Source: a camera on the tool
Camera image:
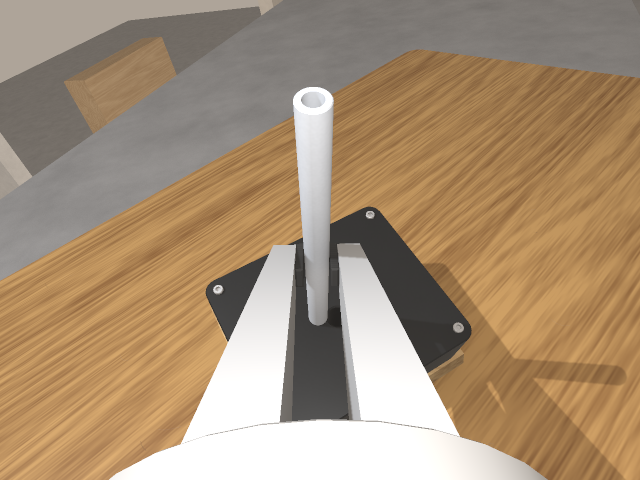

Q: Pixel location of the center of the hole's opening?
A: (337,316)
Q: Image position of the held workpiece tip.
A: (318,316)
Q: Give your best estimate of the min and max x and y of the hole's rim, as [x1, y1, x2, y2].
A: [327, 306, 347, 325]
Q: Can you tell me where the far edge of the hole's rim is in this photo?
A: (337,306)
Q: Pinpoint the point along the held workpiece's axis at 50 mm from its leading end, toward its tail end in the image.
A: (316,253)
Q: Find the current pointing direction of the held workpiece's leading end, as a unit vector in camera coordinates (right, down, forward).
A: [0.00, 0.53, 0.85]
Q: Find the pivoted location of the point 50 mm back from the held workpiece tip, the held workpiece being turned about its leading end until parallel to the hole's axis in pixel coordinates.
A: (316,253)
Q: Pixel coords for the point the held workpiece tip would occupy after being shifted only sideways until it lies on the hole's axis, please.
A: (337,316)
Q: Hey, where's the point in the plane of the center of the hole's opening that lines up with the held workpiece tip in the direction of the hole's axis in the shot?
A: (318,316)
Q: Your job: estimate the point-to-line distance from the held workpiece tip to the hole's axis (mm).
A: 7.8 mm
